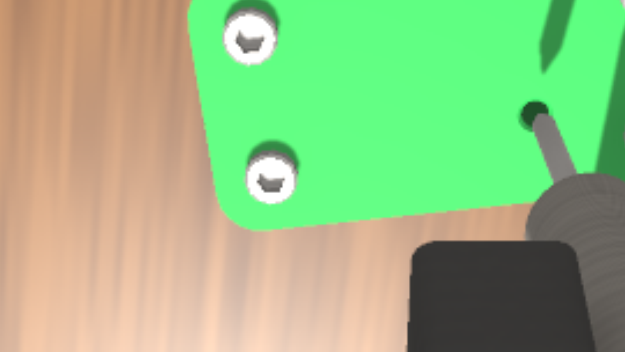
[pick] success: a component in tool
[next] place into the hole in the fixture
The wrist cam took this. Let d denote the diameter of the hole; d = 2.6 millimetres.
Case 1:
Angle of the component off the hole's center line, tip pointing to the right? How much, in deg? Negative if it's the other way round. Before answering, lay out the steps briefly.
Tip at [539, 114]
30 mm back along its center line: [592, 245]
If it were straight, that would be at [580, 245]
The difference has a component of 11.6 px to the right
At about 14.17 px/mm, that's 11.6 / 14.17 = 0.8 mm
Its rear end leans asin(0.8 / 30) = 2° that way, so its tip points to the left
Final answer: -2

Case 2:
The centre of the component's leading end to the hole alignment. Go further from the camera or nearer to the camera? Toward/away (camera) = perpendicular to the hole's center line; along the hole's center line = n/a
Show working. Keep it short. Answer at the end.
Tip at [539, 114], hole at [535, 115]
Gap along the axis ≈ 3.4 mm
Pushed straight in, it lands at [535, 102]
Its miss has a component of 11.4 px nearer to the camera
Scale that way ≈ 10.41 px/mm
Offset = 11.4 / 10.41 = 1.1 mm
Final answer: further
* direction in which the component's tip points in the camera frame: [0.00, -0.45, 0.89]
